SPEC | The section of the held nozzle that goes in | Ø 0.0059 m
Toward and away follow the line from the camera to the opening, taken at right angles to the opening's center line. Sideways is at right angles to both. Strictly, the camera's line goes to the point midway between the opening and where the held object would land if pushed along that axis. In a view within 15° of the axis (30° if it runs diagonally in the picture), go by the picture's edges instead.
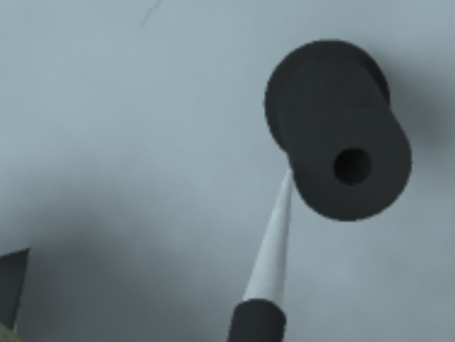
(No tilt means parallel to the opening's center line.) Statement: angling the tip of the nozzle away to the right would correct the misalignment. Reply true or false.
false

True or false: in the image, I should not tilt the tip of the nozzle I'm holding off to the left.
False

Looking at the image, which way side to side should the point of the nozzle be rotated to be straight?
Left

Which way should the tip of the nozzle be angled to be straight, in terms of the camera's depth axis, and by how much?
Away from the camera, 16°

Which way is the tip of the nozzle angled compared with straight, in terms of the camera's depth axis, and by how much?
Toward the camera, 16°

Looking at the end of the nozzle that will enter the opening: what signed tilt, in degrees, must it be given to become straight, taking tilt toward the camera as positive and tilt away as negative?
-16°

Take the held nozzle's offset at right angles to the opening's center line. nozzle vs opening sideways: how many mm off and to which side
10 mm, left

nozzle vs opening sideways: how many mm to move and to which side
10 mm, right

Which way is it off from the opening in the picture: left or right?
Left

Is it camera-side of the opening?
Yes.

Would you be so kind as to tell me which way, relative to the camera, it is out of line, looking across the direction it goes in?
Toward the camera

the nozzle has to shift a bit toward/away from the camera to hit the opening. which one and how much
away, 4 mm
